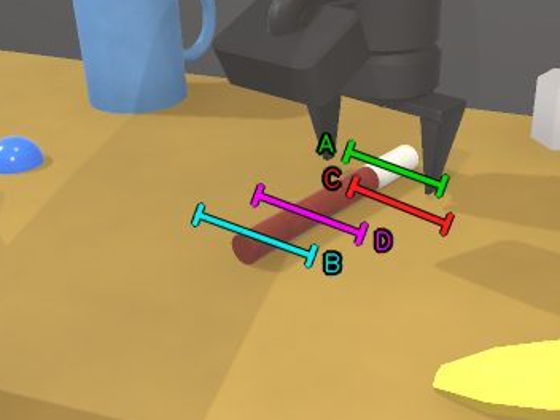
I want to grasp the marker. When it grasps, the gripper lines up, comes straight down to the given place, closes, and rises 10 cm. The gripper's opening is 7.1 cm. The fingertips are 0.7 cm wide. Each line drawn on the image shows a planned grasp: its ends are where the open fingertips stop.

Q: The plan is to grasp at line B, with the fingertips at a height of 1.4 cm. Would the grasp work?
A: No
